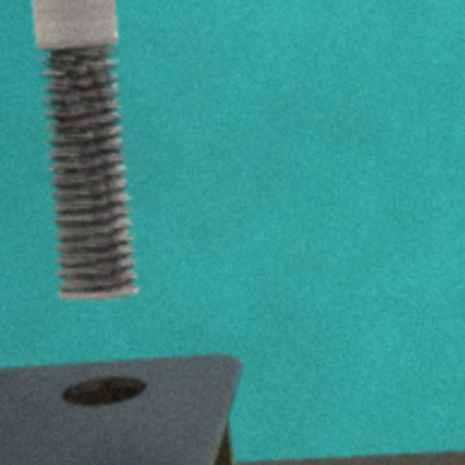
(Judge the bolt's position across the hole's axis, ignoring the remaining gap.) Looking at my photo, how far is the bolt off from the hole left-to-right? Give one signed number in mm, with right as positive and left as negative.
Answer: +1 mm

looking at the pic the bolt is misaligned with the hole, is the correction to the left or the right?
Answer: to the left

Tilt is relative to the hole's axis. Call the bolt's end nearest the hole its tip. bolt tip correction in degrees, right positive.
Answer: 3

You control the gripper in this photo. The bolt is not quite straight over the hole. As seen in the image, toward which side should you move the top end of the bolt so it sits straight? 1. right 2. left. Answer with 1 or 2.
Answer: 2

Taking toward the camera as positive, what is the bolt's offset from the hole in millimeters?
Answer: 4 mm

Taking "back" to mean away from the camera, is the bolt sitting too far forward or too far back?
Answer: too far forward

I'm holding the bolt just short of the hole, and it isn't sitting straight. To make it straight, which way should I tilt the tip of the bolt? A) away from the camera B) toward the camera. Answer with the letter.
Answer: A

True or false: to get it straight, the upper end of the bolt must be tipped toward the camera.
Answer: True
